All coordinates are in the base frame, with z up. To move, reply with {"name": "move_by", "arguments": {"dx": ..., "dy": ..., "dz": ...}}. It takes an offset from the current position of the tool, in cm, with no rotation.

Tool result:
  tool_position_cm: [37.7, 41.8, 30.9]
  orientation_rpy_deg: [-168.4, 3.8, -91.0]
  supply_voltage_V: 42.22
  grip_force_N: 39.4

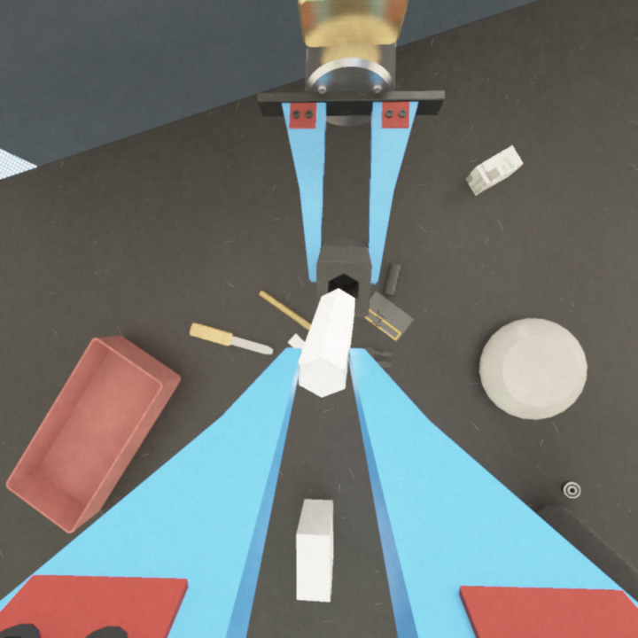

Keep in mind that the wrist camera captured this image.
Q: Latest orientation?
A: [-168.4, 3.8, -91.0]
